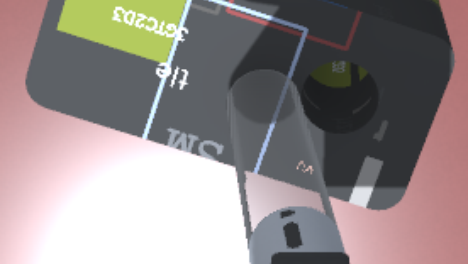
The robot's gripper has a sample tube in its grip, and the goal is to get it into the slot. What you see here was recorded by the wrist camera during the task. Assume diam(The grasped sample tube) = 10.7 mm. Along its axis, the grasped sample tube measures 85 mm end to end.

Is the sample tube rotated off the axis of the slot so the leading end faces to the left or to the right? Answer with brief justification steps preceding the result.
Leading end at (262, 100)
30 mm back along its center line: (284, 197)
If it were straight, that would be at (251, 191)
The difference has a component of 32.3 px to the right
At about 8.12 px/mm, that's 32.3 / 8.12 = 4.0 mm
Its tail end leans asin(4.0 / 30) = 8° that way, so its leading end points to the left
Answer: Left
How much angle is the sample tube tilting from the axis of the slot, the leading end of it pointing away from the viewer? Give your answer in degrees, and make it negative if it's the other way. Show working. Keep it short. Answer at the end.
If it were straight, the sample tube would be seen about 22° from end-on
It's seen about 24° from end-on
Its tail end leans 24 - 22 = 2° away from the viewer, so its leading end points toward the viewer
Answer: -2
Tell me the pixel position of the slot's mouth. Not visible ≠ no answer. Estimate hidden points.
(339, 97)
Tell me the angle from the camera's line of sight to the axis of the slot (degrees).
22
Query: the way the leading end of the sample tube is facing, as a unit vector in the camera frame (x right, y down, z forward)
[-0.12, -0.30, 0.94]
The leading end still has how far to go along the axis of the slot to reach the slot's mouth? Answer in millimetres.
2.3 mm
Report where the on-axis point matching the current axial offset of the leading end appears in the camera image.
(340, 103)
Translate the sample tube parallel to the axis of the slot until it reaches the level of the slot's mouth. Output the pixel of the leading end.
(263, 95)
